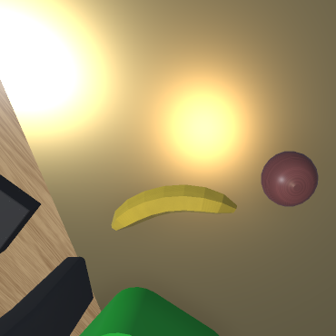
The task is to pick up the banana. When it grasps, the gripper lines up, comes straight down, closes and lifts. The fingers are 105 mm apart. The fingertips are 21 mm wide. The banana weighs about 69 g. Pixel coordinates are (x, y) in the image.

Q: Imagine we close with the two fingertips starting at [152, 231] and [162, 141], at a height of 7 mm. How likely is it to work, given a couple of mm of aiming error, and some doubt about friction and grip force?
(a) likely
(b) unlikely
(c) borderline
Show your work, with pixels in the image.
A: Way in: clear.
The fingers overlap it by 21 mm from their tips.
Width at the pads: 37 mm
Once gripped, the pads press on it head-on.
Weight: about 69 g
Center of mass: [169, 204], 17 mm horizontally from the middle of where it's gripped
The pads can hold that.
Answer: a
